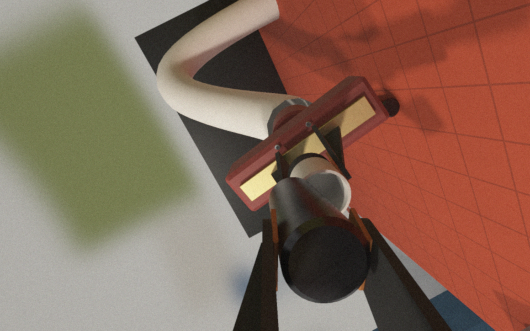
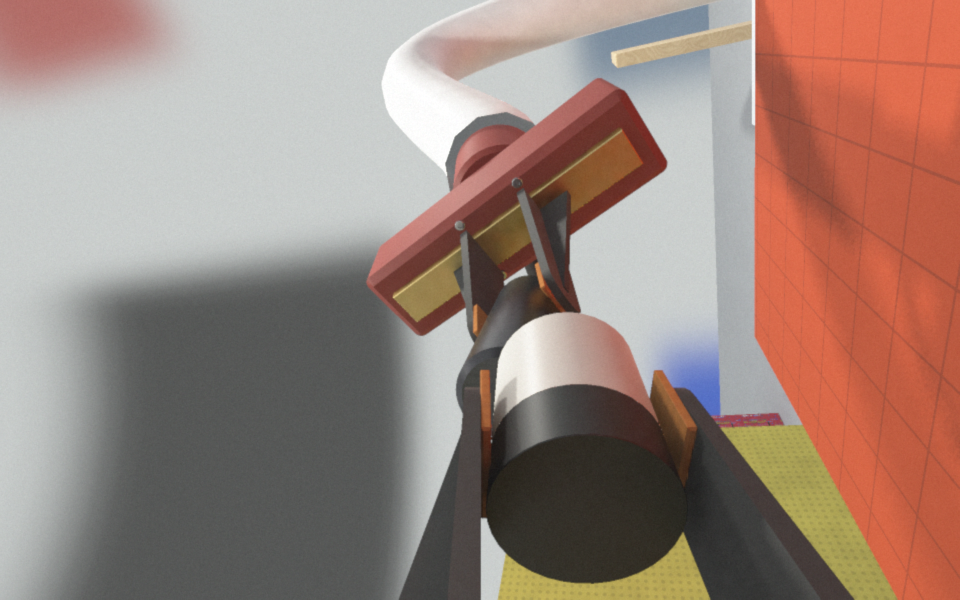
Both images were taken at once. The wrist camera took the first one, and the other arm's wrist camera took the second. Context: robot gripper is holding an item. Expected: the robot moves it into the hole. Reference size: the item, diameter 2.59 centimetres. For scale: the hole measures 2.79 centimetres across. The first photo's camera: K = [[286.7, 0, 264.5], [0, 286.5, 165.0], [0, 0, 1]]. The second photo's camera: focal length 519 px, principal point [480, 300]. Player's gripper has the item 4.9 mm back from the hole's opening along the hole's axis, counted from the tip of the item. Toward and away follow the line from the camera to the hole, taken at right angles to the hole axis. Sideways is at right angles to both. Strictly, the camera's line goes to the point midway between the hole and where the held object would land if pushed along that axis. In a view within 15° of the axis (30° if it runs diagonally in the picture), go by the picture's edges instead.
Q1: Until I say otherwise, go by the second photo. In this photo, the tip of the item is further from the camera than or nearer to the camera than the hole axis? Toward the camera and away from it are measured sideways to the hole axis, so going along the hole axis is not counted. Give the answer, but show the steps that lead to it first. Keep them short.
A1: Tip at [504, 398], hole at [565, 373]
Gap along the axis ≈ 4.9 mm
Pushed straight in, it lands at [504, 409]
Its miss has a component of 34.8 px further from the camera
Scale that way ≈ 3.62 px/mm
Offset = 34.8 / 3.62 = 9.6 mm
Answer: further
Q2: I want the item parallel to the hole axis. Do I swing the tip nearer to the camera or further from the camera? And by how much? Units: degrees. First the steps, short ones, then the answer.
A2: Tip at [504, 398]
50 mm back along its center line: [524, 328]
If it were straight, that would be at [509, 312]
The difference has a component of 16.1 px further from the camera
At about 2.68 px/mm, that's 16.1 / 2.68 = 6.0 mm
Its tail end leans asin(6.0 / 50) = 7° that way, so its tip points nearer to the camera
Answer: 7° further
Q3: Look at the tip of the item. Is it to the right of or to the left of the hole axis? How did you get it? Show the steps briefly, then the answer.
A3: Tip at [504, 398], hole at [565, 373]
Gap along the axis ≈ 4.9 mm
Pushed straight in, it lands at [504, 409]
Its miss has a component of 62.2 px to the left
Scale that way ≈ 4.3 px/mm
Offset = 62.2 / 4.3 = 14.5 mm
Answer: left
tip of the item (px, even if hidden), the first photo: [292, 200]
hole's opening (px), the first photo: [323, 196]
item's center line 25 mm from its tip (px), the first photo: [299, 213]
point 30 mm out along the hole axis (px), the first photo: [337, 221]
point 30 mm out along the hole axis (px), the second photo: [557, 317]
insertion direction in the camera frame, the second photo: [-0.08, 0.40, -0.91]
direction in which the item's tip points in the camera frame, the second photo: [-0.18, 0.29, -0.94]
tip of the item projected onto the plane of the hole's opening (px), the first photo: [291, 196]
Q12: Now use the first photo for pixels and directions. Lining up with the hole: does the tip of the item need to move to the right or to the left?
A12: right
